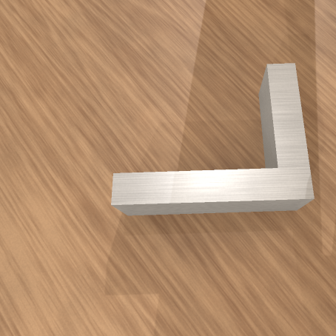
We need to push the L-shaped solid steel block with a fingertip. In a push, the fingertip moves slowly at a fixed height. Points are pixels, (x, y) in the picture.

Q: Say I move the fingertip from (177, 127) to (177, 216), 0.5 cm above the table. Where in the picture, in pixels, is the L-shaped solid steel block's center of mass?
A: (239, 166)

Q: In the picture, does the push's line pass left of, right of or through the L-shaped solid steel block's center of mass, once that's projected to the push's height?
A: Left of it

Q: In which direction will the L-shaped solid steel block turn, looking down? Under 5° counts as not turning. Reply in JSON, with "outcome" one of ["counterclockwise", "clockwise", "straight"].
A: {"outcome": "counterclockwise"}
